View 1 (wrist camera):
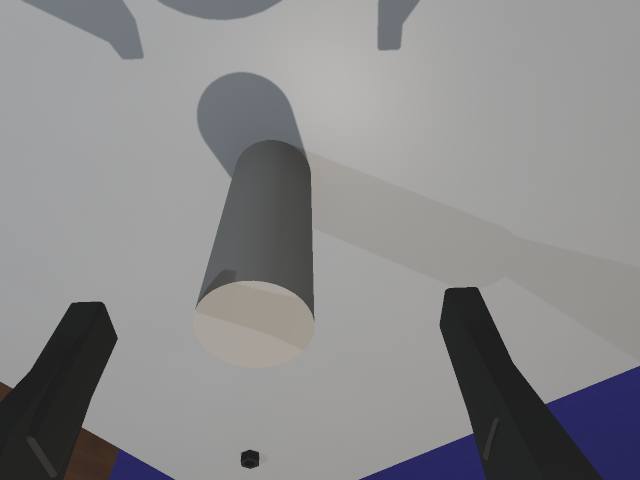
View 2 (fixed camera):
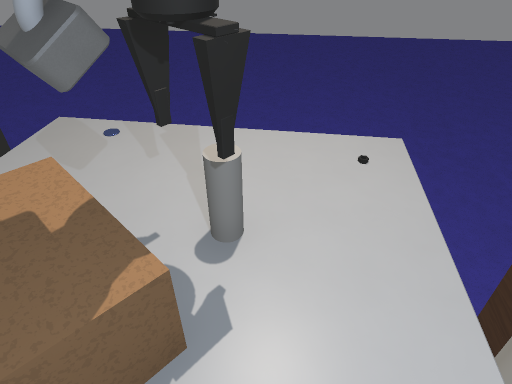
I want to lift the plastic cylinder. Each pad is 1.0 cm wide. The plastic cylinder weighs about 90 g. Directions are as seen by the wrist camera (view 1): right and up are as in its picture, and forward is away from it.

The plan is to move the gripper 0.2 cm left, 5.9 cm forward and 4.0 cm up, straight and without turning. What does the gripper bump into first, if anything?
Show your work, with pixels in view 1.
Path of the gripper's tip: (277, 314) to (286, 176)
Height above the table: 11.9 cm to 4.8 cm
Nothing is in the way.
Answer: Nothing

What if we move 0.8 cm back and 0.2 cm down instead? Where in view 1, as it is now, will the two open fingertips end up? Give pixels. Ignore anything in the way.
(96, 334) and (450, 320)

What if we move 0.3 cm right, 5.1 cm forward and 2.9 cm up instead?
(185, 210) and (410, 201)

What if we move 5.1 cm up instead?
(112, 102) and (441, 90)

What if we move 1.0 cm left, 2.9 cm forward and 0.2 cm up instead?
(122, 297) and (382, 287)

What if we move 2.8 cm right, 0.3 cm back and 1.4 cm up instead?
(228, 261) and (567, 248)

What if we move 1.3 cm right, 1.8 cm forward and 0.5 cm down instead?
(188, 328) and (470, 317)

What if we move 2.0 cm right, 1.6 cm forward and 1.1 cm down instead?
(211, 352) and (498, 341)
